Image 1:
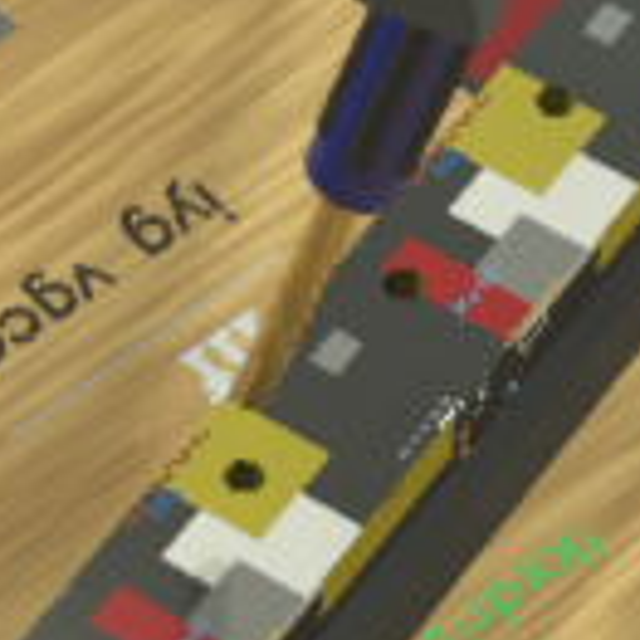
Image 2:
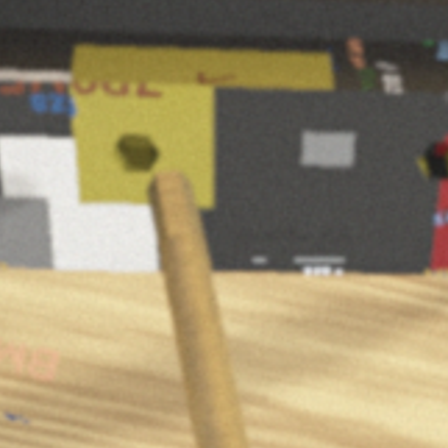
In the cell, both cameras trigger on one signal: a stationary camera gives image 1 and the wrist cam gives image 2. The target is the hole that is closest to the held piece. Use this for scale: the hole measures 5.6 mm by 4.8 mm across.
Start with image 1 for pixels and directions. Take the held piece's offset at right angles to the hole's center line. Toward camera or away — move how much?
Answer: 4.5 mm toward the camera.
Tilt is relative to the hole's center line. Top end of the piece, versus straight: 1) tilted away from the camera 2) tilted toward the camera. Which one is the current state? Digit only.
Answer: 1
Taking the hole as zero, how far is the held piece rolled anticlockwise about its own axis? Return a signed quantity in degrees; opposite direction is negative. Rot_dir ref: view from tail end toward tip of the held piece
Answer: 4
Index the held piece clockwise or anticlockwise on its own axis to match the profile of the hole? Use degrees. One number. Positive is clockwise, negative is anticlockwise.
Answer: 4
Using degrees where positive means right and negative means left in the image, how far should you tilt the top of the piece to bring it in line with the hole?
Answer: -15°
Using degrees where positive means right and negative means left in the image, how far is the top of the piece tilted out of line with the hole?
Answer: 15°
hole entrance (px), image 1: [244, 477]
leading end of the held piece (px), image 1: [249, 397]
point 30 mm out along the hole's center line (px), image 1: [247, 327]
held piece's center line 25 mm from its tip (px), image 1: [308, 270]
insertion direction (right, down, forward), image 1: [-0.03, 0.55, 0.83]
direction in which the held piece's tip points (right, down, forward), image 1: [-0.28, 0.55, 0.79]
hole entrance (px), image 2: [135, 153]
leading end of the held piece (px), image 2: [168, 184]
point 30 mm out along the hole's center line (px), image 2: [122, 309]
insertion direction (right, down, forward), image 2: [-0.09, -0.67, 0.74]
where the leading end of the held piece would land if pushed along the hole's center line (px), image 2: [171, 137]
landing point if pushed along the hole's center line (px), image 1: [247, 446]
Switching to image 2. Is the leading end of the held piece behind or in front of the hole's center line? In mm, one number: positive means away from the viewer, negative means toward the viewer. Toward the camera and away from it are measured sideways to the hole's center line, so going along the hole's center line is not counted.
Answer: -2.5
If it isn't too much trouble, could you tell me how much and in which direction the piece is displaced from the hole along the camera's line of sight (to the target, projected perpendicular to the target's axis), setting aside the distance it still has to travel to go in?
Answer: 2.5 mm toward the camera
